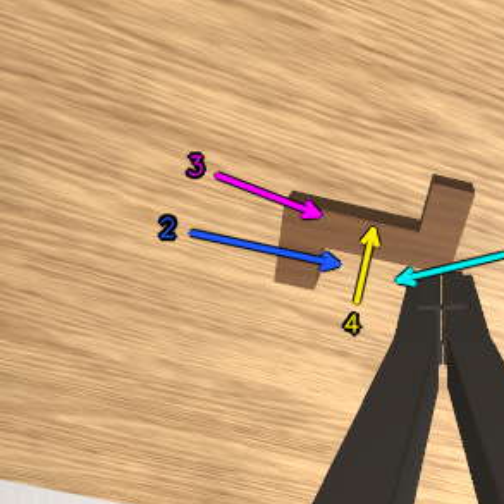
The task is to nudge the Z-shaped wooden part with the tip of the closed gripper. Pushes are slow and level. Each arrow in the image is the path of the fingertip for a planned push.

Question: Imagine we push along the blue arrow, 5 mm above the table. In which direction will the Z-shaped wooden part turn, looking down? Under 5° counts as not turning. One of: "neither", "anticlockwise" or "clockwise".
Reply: anticlockwise

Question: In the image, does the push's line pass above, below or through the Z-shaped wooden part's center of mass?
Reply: Below it

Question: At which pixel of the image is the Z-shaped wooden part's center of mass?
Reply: (371, 233)
